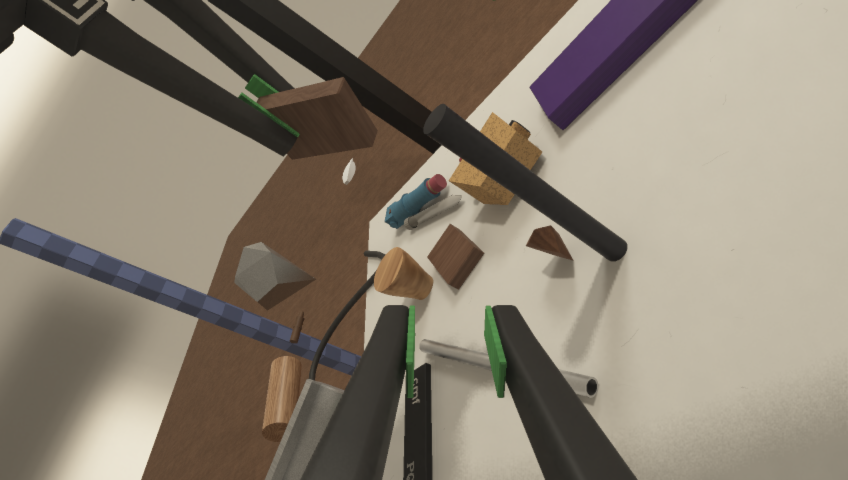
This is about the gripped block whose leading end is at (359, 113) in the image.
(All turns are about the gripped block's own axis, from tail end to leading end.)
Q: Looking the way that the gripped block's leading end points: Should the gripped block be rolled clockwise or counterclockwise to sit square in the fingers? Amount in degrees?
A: counterclockwise, 5°
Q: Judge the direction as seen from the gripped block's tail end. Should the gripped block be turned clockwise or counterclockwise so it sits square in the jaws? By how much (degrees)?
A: counterclockwise, 5°
